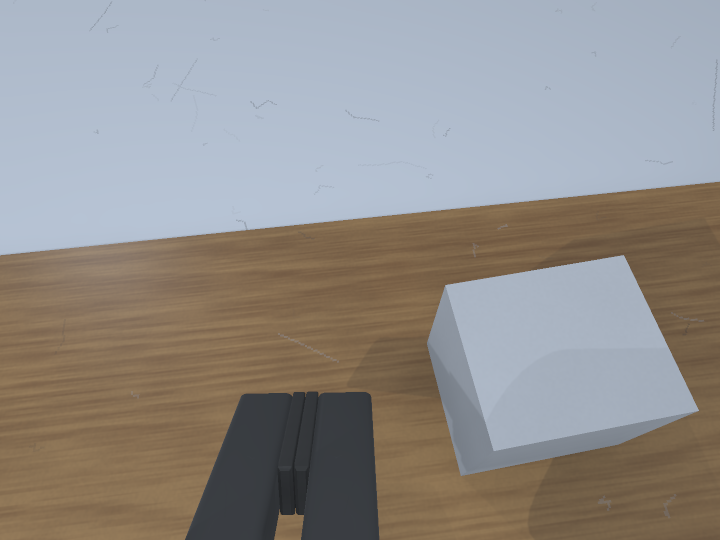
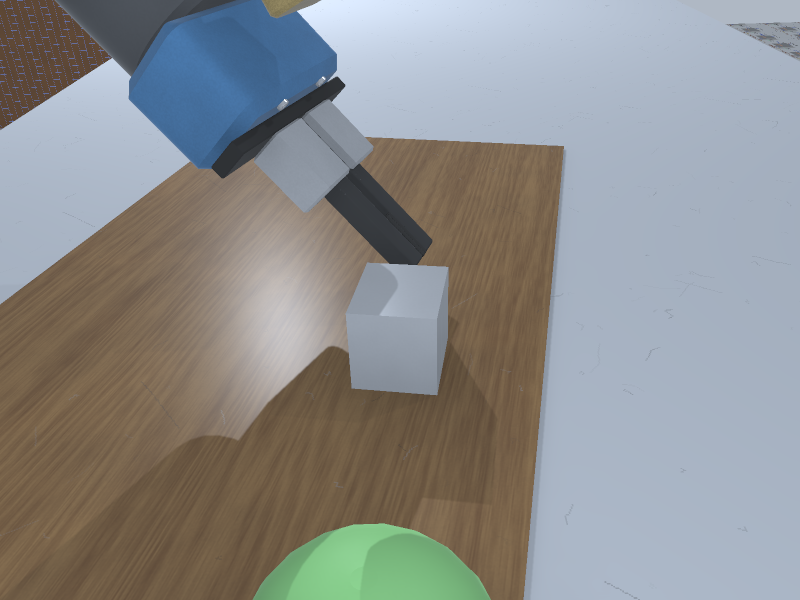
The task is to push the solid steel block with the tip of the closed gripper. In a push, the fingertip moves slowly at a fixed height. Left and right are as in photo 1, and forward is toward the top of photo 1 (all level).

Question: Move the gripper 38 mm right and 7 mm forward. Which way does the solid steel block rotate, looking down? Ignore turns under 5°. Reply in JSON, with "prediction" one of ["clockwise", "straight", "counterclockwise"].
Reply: {"prediction": "straight"}

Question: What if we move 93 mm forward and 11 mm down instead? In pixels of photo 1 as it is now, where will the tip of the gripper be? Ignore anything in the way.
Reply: (325, 103)
